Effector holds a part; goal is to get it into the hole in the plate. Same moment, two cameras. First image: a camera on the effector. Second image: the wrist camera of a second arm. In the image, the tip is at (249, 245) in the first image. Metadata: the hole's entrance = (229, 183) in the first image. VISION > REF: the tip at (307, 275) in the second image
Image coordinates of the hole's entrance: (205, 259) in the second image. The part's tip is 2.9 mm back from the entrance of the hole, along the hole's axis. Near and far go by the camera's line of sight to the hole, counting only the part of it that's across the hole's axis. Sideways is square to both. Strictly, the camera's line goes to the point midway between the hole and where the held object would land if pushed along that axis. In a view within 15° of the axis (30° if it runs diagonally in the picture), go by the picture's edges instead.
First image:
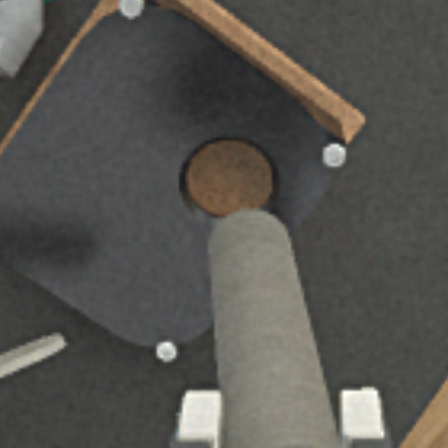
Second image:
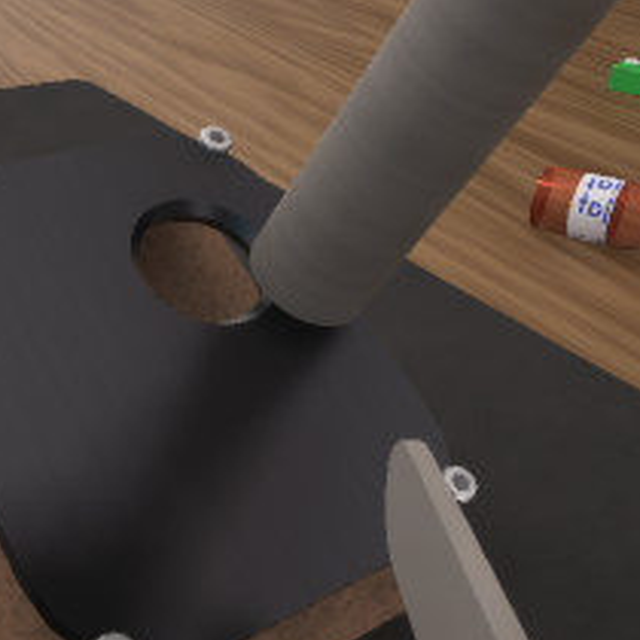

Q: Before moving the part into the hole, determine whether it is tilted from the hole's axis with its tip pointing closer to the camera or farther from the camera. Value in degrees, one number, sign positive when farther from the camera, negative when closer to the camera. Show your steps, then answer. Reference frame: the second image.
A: Tip at (307, 275)
50 mm back along its center line: (475, 47)
If it were straight, that would be at (459, 56)
The difference has a component of 17.1 px farther from the camera
At about 3.91 px/mm, that's 17.1 / 3.91 = 4.4 mm
Its tail end leans asin(4.4 / 50) = 5° that way, so its tip points closer to the camera
So: -5

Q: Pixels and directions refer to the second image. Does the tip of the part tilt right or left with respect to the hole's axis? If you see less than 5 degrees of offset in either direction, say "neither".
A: neither
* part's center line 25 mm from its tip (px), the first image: (256, 293)
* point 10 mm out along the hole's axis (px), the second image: (226, 222)
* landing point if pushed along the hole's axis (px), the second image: (300, 285)
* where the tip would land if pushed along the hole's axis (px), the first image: (249, 241)

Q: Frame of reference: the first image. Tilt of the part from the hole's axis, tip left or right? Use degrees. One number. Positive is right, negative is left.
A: -5

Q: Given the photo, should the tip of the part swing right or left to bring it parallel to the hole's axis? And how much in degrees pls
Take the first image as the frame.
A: 5 degrees right
